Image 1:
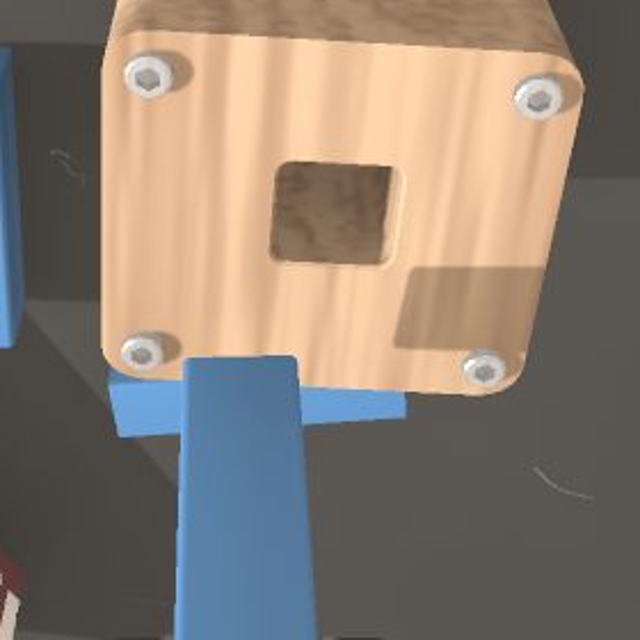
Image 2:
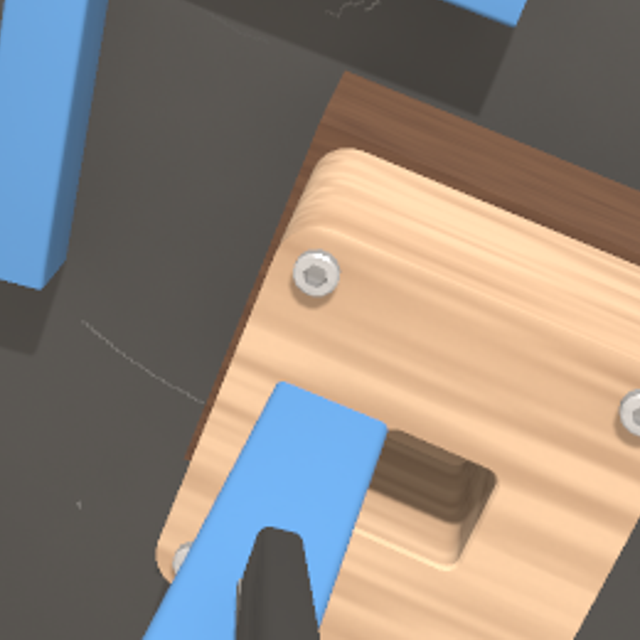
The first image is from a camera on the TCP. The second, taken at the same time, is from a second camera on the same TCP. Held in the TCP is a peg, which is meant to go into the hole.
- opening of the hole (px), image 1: [336, 216]
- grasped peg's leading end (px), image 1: [240, 396]
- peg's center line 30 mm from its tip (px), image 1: [245, 624]
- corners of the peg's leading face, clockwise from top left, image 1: [182, 357], [297, 355], [296, 432], [186, 435]
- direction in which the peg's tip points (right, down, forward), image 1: [-0.03, -0.56, 0.83]
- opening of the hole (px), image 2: [419, 500]
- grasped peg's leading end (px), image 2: [316, 450]
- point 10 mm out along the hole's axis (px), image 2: [413, 548]
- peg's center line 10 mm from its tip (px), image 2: [294, 500]
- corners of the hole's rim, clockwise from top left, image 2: [385, 427], [500, 477], [453, 572], [341, 523]
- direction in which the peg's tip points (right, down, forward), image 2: [0.27, -0.26, 0.93]
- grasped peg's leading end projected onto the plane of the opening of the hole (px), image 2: [335, 381]
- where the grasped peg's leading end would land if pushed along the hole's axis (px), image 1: [243, 309]

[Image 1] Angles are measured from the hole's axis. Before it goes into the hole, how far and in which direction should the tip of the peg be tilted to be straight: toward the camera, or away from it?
4.3° away from the camera

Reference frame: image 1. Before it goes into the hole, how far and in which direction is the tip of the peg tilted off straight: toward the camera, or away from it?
4.3° toward the camera

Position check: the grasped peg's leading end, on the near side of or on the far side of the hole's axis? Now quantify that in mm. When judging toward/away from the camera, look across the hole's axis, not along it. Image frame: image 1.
far side, 14 mm

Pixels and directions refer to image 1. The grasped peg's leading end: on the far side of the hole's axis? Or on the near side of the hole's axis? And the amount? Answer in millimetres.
far side, 14 mm

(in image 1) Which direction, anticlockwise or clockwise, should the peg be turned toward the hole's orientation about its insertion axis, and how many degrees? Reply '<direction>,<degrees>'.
clockwise,3.8

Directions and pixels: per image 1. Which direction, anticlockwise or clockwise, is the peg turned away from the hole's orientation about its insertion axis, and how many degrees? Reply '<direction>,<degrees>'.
anticlockwise,3.8

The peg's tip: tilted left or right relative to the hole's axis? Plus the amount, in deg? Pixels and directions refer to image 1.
left, 1.8°
